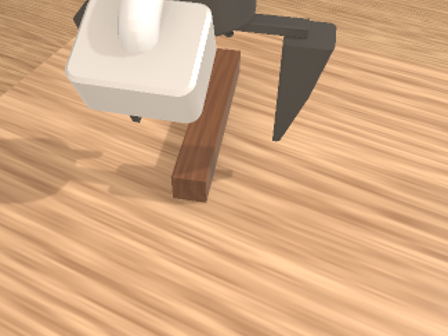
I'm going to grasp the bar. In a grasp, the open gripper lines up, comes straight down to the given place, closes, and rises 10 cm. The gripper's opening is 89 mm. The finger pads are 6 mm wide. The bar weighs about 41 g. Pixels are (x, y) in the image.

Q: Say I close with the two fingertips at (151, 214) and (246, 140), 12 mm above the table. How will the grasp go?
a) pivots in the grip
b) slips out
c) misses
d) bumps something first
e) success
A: b
